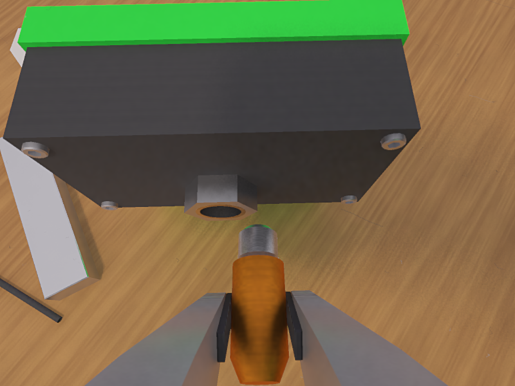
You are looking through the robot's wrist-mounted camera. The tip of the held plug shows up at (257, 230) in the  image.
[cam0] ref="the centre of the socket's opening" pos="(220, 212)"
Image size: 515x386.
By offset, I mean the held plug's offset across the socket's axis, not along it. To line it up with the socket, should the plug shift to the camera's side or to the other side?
the camera's side

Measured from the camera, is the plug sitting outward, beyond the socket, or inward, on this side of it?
Outward

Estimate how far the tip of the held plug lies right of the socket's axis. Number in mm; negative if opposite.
+14

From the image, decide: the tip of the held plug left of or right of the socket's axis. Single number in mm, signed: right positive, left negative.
+14

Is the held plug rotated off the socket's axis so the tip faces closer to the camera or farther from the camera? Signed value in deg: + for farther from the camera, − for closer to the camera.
+13

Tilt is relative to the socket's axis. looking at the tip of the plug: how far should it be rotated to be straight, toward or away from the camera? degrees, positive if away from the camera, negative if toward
-13°

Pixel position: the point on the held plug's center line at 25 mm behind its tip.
(258, 295)

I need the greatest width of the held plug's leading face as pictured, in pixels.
27

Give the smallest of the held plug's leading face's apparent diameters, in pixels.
12

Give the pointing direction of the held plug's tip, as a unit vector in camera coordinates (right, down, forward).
[-0.01, -0.83, 0.56]

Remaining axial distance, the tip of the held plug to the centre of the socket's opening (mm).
4 mm

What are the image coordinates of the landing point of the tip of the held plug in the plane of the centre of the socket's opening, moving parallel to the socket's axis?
(257, 219)

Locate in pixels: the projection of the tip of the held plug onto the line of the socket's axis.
(220, 224)

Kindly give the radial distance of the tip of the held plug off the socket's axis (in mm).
17
